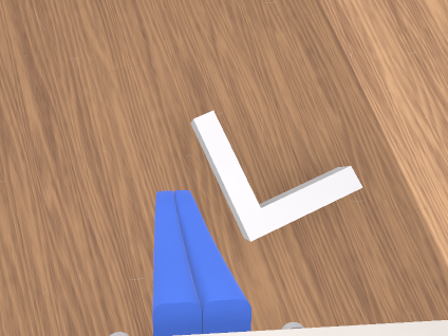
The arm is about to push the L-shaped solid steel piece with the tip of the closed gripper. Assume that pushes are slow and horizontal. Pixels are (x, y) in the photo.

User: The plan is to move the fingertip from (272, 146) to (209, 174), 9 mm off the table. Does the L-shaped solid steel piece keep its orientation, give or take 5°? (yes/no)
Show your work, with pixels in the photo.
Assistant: In the photo, it goes mostly left.
The center of mass is at (262, 184).
The push's line passes above the center of mass.
Pushing left, above the center of mass, turns it counterclockwise.
Answer: no
